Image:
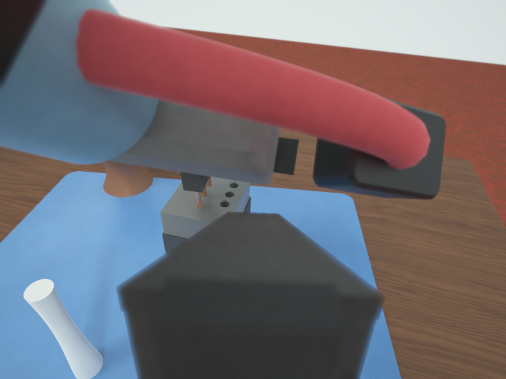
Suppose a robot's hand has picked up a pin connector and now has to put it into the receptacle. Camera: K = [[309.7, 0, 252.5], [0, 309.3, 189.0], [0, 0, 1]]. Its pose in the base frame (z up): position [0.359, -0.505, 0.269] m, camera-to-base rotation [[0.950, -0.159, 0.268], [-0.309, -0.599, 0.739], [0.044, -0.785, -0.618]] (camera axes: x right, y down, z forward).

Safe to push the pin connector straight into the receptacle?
No. Swing the pin connector's back end 3° to the right and 3° away from the viewer, pivoting on its leading end. Roll it 3° clockwise, as seen from its back end. Shift the pin connector 19.3 mm to the right and 4.6 mm away from the viewer. Then guide it straight in.
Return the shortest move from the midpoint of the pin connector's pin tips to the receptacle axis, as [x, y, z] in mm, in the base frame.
[19.8, 0.7, 0.0]
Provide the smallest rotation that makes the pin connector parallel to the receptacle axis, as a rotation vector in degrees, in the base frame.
[-3, 3, 0]
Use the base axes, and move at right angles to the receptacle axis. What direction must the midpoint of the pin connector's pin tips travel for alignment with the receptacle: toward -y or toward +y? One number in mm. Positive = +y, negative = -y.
0.7
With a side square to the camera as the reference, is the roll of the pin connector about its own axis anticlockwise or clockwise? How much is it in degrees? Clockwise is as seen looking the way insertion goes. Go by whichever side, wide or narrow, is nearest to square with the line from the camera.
Clockwise, 22°
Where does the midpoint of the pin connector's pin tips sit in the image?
(204, 195)
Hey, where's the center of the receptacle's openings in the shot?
(229, 194)
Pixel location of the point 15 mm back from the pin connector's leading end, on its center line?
(202, 179)
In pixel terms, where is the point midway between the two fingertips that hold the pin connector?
(201, 161)
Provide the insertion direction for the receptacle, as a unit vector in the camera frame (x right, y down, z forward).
[-0.04, 0.79, 0.62]
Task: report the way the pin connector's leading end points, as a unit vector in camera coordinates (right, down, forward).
[-0.01, 0.75, 0.67]
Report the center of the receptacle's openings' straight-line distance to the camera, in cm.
24.1 cm
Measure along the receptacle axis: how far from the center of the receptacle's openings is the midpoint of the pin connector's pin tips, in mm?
3.6 mm
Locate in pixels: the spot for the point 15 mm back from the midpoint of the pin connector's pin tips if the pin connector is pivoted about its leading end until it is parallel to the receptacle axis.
(203, 179)
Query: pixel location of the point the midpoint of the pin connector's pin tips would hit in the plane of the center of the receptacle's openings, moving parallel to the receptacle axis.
(204, 198)
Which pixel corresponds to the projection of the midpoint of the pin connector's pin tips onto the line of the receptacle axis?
(229, 190)
